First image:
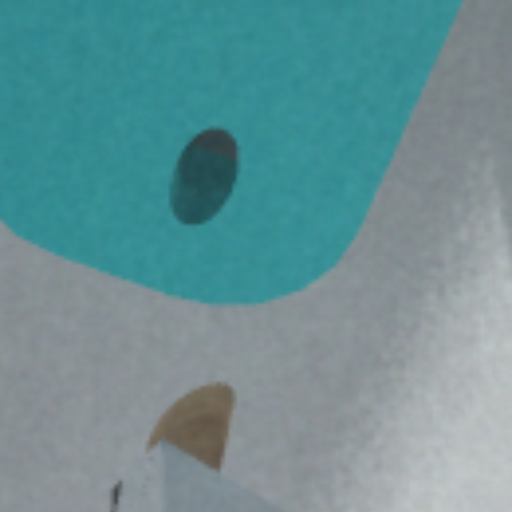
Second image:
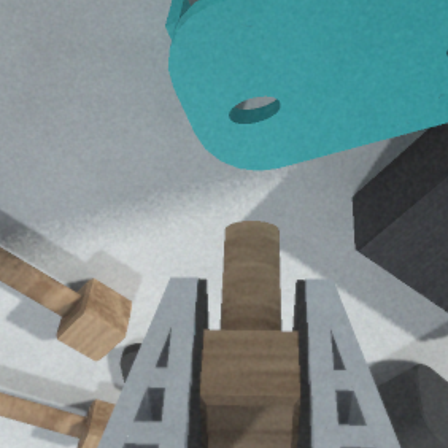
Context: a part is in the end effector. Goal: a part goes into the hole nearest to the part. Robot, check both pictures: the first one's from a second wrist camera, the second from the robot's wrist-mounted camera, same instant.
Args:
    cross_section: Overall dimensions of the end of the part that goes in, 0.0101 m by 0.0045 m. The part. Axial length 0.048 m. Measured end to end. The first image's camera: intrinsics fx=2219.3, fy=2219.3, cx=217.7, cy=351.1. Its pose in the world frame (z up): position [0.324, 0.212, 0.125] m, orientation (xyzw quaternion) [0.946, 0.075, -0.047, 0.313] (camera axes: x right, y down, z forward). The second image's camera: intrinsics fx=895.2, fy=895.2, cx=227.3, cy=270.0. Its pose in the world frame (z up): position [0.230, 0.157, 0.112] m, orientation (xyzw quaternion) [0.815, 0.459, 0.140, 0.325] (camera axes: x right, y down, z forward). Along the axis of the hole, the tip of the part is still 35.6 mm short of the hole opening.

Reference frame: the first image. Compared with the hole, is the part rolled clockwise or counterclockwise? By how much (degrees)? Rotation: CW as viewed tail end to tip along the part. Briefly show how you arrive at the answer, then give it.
Across its tip, its midline runs from (170, 407) to (212, 437)
Matched to the hole, that would run from (165, 413) to (216, 431)
So it's rolled about 20° clockwise
Answer: 20° clockwise
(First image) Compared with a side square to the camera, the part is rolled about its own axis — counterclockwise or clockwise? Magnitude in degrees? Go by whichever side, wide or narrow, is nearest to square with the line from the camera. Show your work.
Across its tip, its midline runs from (170, 407) to (212, 437)
Square to the camera, that would run from (165, 416) to (217, 428)
So it's rolled about 28° clockwise
Answer: 28° clockwise
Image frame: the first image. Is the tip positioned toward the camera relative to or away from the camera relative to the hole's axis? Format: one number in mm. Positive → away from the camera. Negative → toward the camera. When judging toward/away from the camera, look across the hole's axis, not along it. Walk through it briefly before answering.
The first image: tip at (191, 422), hole at (203, 177)
The second image: tip at (252, 230), hole at (254, 110)
Let g be the gap along the axis, d the offset away from the first image's camera, and s the offset to the right in the first image
s ≈ 4.3 mm
In the first image it looks 19.8 mm out along the axis: 0.54 g + 0.84 d - 0.02 s = 19.8
In the second image it looks 1.5 mm across the axis (right is positive): -0.86 d + 0.51 s = 1.5
Solving: g = 35.6 mm, d = 0.8 mm
Answer: 0.8
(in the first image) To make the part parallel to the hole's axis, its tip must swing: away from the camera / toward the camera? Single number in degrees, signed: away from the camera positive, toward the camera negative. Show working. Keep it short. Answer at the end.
Tip at (191, 422)
10 mm back along its center line: (174, 495)
If it were straight, that would be at (172, 499)
The difference has a component of 4.4 px toward the camera
At about 9.6 px/mm, that's 4.4 / 9.6 = 0.5 mm
Its tail end leans asin(0.5 / 10) = 3° that way, so its tip points away from the camera
Answer: -3
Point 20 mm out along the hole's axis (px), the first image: (171, 296)
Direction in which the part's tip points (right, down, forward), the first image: [0.12, -0.55, 0.83]
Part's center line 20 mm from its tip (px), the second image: (251, 302)
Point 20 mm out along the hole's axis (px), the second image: (249, 163)
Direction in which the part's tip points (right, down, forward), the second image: [0.03, -0.65, 0.76]
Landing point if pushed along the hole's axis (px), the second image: (260, 127)
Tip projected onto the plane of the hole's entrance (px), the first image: (246, 195)
